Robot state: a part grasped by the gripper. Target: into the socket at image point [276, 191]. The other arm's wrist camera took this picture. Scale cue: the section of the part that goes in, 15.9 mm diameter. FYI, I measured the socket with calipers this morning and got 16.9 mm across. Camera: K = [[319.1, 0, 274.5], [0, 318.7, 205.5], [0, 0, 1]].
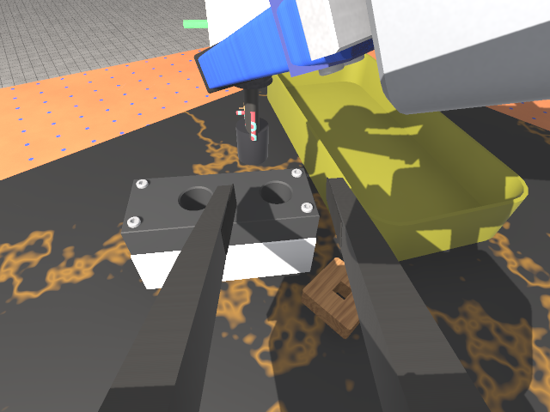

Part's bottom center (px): (253, 156)
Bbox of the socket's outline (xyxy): [260, 181, 291, 203]
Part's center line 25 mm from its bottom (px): (251, 113)
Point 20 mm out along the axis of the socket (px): (277, 162)
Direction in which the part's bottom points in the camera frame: [-0.02, 0.71, 0.71]
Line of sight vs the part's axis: 54°
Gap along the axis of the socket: 15.4 mm
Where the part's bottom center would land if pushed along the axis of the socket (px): (253, 178)
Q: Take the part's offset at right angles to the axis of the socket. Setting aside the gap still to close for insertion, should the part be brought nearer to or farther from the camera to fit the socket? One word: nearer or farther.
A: nearer
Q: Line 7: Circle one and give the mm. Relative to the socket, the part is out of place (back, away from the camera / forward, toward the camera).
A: Back, away from the camera, 10.8 mm
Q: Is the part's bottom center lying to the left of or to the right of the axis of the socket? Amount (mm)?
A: Left, 12.5 mm
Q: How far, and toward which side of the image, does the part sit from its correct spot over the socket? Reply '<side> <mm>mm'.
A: left 12.5mm
